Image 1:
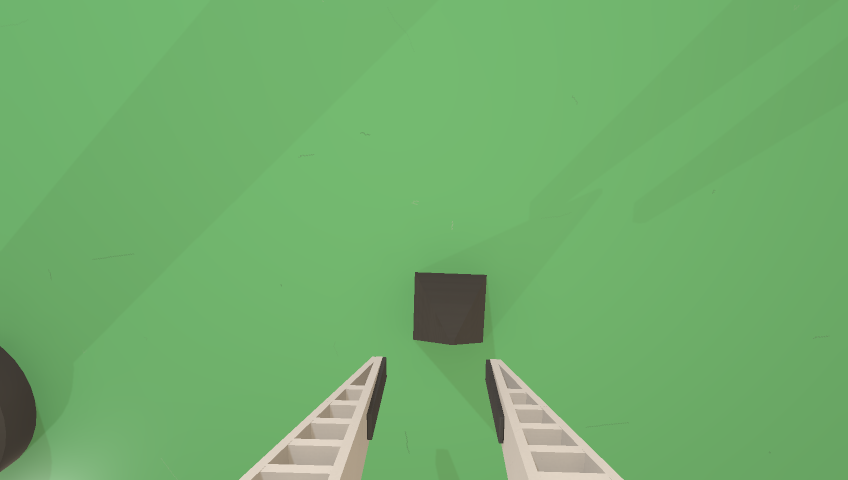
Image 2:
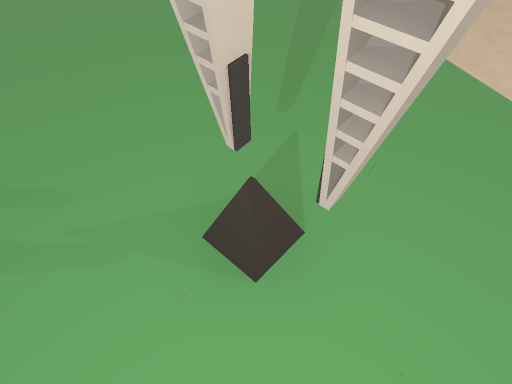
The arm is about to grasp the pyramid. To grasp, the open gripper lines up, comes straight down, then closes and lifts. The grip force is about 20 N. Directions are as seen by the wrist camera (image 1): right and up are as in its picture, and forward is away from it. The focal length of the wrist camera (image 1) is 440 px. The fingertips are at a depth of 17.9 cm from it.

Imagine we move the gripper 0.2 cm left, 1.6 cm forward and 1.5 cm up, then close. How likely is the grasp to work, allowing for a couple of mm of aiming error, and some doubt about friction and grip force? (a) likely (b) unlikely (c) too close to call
a

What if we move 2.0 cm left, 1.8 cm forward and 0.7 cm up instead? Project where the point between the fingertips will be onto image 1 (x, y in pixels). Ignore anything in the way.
[389, 341]

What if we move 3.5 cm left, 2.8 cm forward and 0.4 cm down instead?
[358, 360]

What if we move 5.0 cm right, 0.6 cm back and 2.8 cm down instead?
[563, 442]

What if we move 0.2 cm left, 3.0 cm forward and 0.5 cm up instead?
[429, 338]

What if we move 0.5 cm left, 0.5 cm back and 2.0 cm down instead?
[423, 423]

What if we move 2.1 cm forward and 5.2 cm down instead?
[434, 468]

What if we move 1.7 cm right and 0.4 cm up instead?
[477, 359]
